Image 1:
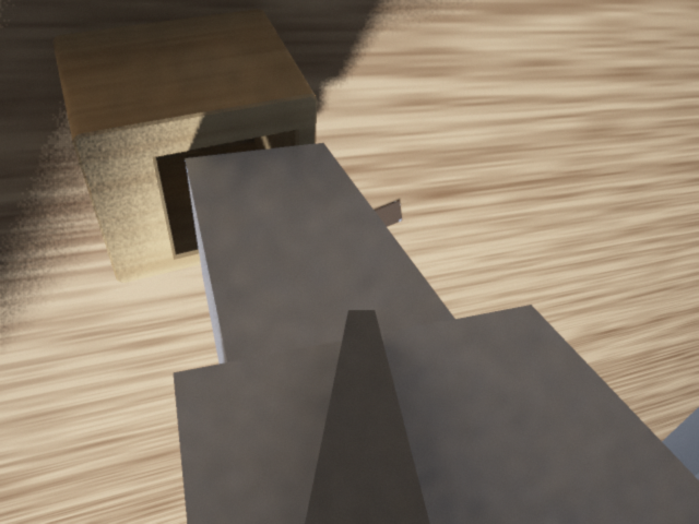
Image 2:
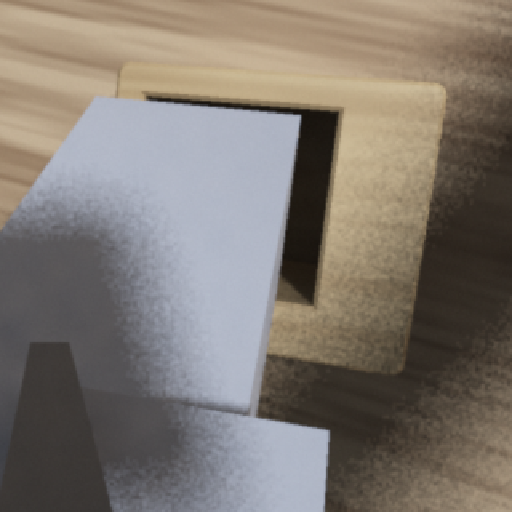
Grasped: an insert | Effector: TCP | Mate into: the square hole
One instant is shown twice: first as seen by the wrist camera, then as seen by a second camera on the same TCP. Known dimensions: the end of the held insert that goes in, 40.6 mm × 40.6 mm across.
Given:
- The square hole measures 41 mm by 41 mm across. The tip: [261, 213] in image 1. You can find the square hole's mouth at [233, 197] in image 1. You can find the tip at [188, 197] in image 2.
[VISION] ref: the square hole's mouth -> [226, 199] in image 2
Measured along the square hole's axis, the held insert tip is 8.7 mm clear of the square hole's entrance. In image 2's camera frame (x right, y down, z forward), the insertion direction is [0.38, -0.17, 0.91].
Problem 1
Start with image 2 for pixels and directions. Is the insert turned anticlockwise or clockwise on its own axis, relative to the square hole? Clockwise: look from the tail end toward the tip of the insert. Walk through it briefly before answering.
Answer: Across its tip, its midline runs from [94, 186] to [288, 209]
Matched to the square hole, that would run from [94, 189] to [288, 206]
So it's rolled about 2° clockwise
Final answer: clockwise
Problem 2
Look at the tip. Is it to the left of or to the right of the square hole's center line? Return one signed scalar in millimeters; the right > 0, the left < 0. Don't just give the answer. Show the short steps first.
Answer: Tip at [188, 197], square hole at [226, 199]
Gap along the axis ≈ 8.7 mm
Pushed straight in, it lands at [197, 193]
Its miss has a component of 29.2 px to the left
Scale that way ≈ 4.6 px/mm
Offset = 29.2 / 4.6 = 6.3 mm
Final answer: -6.3
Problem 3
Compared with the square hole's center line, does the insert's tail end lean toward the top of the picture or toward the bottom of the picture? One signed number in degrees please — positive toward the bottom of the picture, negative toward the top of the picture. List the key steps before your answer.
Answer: Tip at [188, 197]
50 mm back along its center line: [140, 325]
If it were straight, that would be at [115, 230]
The difference has a component of 96.9 px toward the bottom of the picture
At about 5.99 px/mm, that's 96.9 / 5.99 = 16.2 mm
Its tail end leans asin(16.2 / 50) = 19° that way, so its tip points toward the top of the picture
Final answer: 19
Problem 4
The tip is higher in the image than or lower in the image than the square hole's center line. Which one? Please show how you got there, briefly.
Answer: Tip at [188, 197], square hole at [226, 199]
Gap along the axis ≈ 8.7 mm
Pushed straight in, it lands at [197, 193]
Its miss has a component of 5.1 px toward the top of the picture
Scale that way ≈ 4.61 px/mm
Offset = 5.1 / 4.61 = 1.1 mm
Final answer: higher
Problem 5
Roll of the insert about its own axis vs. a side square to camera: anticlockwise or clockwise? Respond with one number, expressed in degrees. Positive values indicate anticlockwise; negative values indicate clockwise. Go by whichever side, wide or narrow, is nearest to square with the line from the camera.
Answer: 15
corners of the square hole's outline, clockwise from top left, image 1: [156, 159], [296, 132], [296, 228], [176, 257]
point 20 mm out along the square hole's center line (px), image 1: [251, 241]
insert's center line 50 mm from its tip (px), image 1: [296, 299]
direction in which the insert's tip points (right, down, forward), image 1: [-0.29, -0.48, 0.83]
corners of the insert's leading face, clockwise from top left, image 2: [96, 96], [300, 115], [276, 294], [92, 268]
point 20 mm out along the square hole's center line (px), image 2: [206, 210]
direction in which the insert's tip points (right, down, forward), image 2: [0.29, -0.49, 0.82]
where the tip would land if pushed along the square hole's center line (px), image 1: [253, 194]
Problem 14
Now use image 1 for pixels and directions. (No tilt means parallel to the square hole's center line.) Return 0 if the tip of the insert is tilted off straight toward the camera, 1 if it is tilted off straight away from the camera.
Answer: 1
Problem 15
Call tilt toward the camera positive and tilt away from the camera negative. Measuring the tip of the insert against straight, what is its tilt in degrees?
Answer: -19°
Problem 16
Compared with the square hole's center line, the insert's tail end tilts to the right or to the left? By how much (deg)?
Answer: left, 1°
